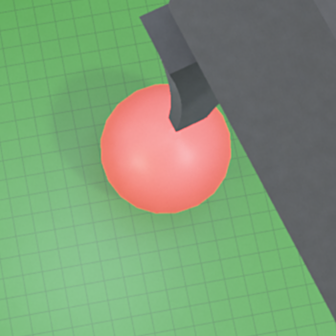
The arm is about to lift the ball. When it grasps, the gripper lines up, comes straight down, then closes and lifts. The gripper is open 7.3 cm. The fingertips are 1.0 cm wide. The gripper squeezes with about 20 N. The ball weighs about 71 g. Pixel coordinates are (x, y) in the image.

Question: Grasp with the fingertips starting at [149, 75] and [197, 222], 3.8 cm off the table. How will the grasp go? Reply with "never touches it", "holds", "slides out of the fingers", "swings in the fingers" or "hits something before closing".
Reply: holds
